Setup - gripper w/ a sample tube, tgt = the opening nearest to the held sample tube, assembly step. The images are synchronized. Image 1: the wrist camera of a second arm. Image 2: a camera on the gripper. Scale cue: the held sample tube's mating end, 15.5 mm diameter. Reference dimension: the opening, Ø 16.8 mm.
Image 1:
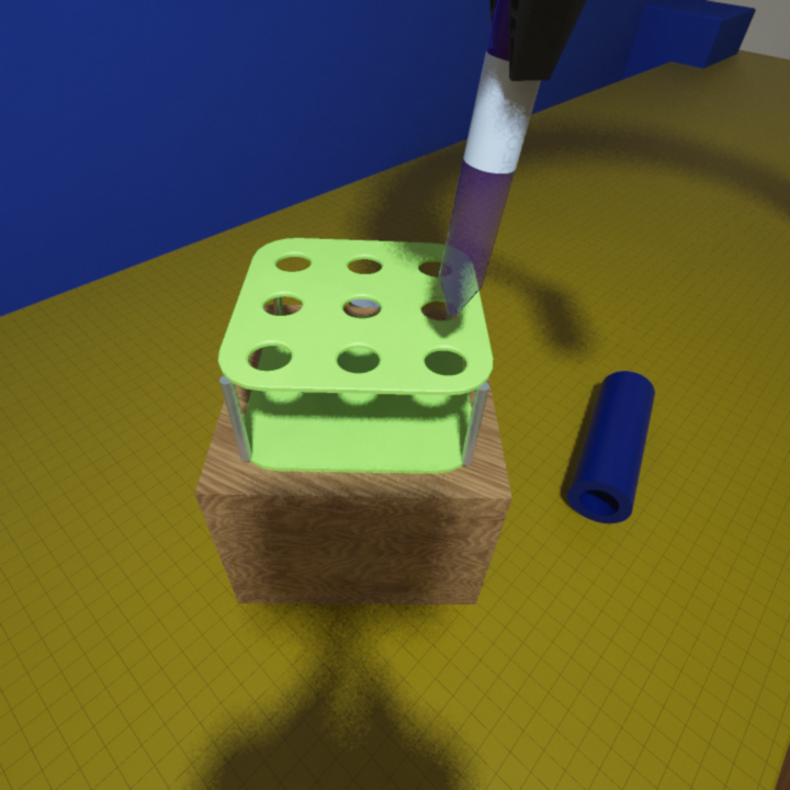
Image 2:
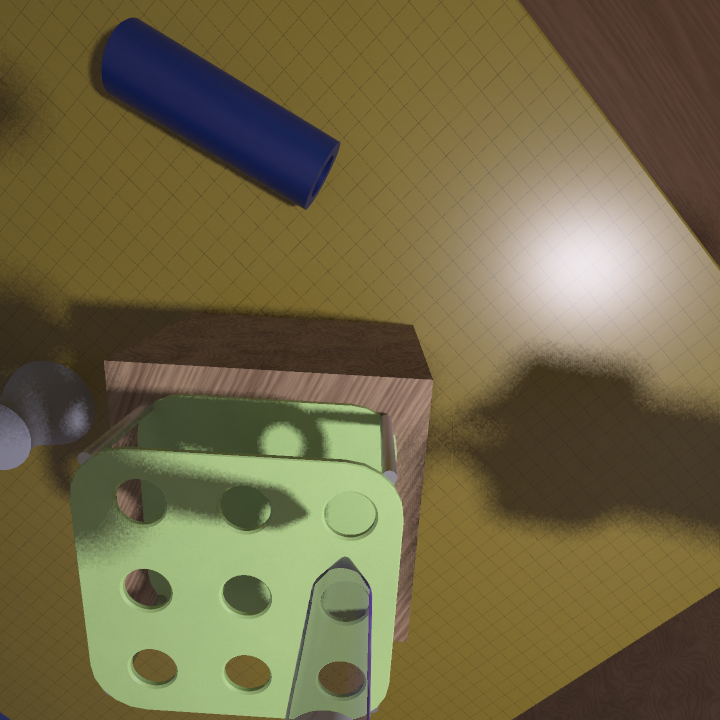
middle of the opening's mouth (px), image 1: x=445, y=359
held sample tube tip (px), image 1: x=452, y=312
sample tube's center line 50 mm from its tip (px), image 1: x=486, y=175
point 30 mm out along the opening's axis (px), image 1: x=454, y=295
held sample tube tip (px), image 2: x=345, y=562
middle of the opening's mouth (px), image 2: x=349, y=516
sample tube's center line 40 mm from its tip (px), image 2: x=332, y=682
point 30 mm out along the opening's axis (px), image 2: x=344, y=582
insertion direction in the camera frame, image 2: [0.03, -0.28, 0.96]
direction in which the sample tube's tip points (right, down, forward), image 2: [0.04, -0.19, 0.98]
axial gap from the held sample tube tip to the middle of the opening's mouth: 22.5 mm
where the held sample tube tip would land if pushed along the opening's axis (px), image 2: x=348, y=516
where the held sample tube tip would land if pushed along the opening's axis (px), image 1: x=446, y=359
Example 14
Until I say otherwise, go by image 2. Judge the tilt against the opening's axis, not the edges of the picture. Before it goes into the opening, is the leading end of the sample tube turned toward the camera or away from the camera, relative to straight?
away
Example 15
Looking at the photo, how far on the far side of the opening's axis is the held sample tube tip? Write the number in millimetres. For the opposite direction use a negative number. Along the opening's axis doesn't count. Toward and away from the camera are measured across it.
-0.1
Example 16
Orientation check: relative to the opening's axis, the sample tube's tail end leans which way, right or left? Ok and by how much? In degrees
left, 1°
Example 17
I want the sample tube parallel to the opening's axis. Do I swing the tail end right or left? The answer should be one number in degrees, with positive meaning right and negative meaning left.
1
